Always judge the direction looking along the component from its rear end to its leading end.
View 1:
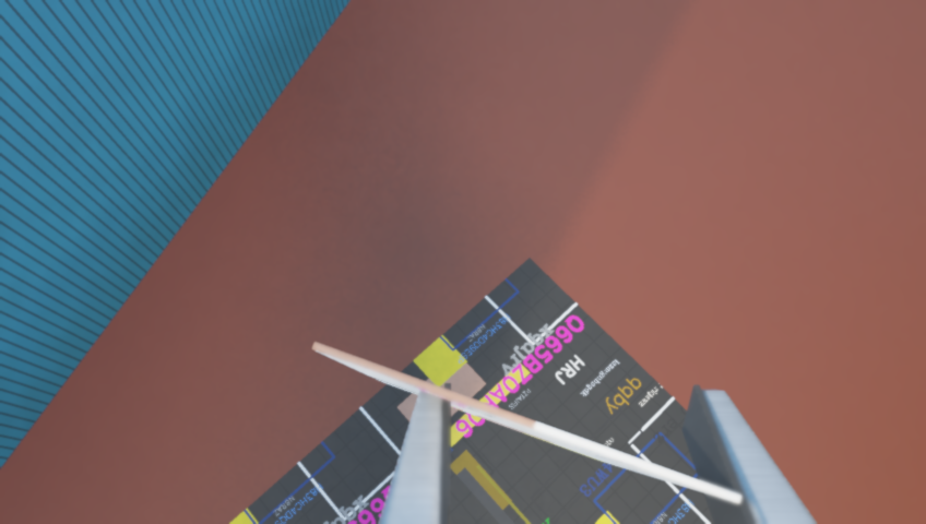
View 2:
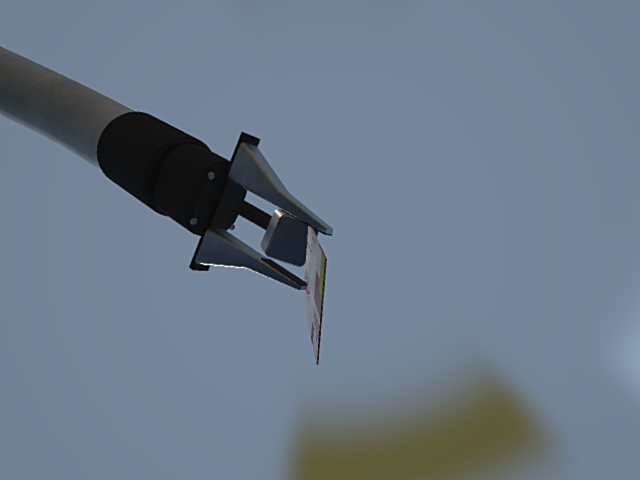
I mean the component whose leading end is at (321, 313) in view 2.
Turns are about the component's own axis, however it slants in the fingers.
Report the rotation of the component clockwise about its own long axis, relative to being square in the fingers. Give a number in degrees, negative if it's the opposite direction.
19
